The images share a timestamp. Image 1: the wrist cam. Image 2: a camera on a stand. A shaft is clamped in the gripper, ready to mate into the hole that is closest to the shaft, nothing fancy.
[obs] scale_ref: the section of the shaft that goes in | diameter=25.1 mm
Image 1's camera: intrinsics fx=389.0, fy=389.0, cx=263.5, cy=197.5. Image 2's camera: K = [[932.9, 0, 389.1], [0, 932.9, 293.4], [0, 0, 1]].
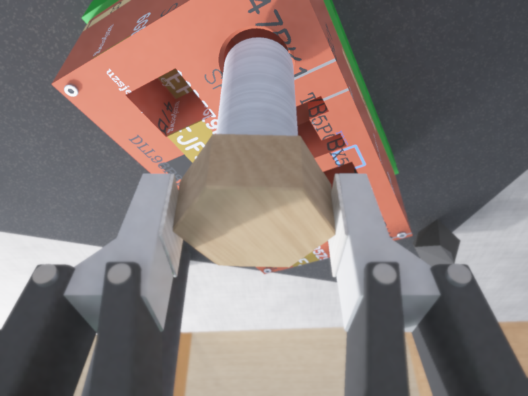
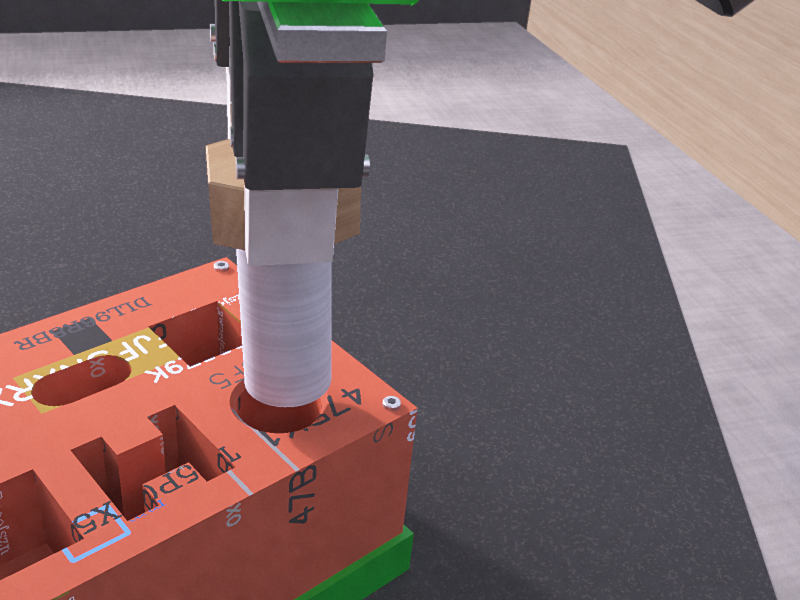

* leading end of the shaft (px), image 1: (258, 69)
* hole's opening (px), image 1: (256, 62)
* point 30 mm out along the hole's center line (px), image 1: (255, 112)
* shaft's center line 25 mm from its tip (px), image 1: (257, 115)
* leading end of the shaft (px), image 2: (288, 379)
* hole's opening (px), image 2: (279, 400)
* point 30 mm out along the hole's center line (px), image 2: (280, 317)
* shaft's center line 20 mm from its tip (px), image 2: (286, 322)
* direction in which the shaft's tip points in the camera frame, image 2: [-0.04, 0.83, 0.55]
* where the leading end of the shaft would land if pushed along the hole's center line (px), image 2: (287, 401)
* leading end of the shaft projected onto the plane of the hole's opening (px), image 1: (259, 57)
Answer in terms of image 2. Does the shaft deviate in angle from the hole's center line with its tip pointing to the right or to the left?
right
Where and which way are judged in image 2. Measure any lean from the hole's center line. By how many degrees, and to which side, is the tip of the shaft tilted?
2° to the right
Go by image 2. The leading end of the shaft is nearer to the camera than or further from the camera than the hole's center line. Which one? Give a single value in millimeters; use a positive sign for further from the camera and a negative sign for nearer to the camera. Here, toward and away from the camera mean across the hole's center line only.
-1
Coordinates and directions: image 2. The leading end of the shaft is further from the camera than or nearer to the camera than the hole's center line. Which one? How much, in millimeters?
1 mm nearer
